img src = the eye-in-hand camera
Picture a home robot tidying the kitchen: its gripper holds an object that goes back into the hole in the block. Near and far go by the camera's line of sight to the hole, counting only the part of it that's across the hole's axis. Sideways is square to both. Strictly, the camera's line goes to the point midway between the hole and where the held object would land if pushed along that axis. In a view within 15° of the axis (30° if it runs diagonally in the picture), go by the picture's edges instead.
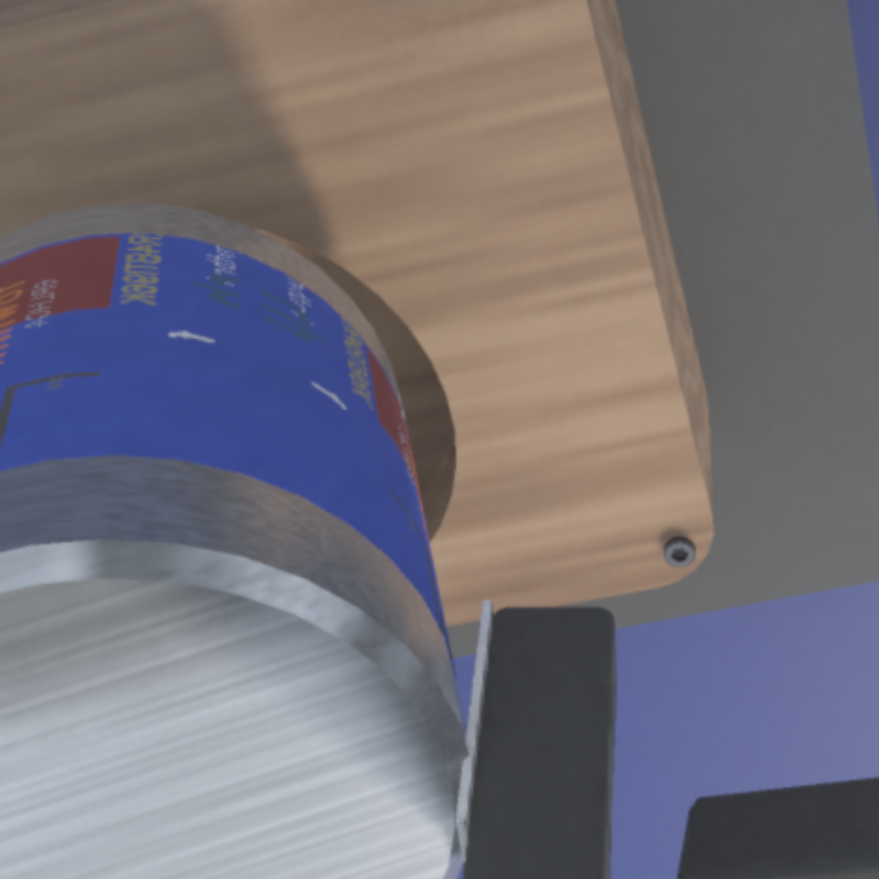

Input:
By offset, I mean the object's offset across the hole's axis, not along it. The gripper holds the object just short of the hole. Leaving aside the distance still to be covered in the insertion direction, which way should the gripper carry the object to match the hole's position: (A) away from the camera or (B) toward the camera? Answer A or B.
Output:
A
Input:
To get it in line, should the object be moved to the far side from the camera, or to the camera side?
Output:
To the far side from the camera, 7.0 mm.
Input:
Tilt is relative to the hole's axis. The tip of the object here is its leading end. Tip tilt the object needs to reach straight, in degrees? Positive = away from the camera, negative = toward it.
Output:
-8°
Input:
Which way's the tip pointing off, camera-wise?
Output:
Away from the camera.
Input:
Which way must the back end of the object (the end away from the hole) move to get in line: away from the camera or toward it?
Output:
Away from the camera
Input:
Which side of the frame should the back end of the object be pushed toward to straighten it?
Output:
Left
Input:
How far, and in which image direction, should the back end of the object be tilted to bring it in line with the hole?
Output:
11° to the left
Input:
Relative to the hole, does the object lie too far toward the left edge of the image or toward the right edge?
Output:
It lies too far toward the left edge.
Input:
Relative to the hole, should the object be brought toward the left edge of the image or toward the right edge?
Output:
It should be brought toward the right edge.
